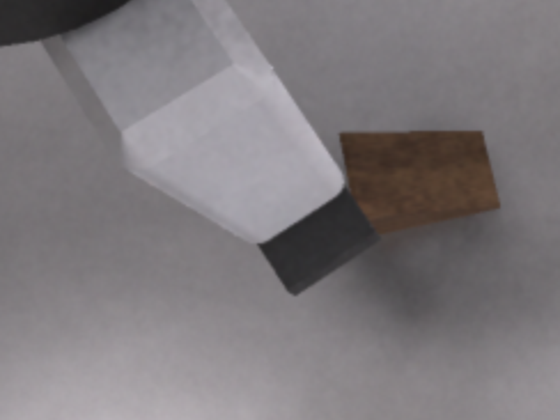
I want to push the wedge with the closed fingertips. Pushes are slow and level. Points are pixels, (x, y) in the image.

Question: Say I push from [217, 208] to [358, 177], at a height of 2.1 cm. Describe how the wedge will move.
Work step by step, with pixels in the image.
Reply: In the image, it goes mostly right.
The center of mass is at [407, 180]. Projected to the push's height, it's at [402, 168].
The push's line passes through the center of mass.
Pushing right, through the center of mass, slides it with almost no turn.
Answer: It slides along with almost no turn.
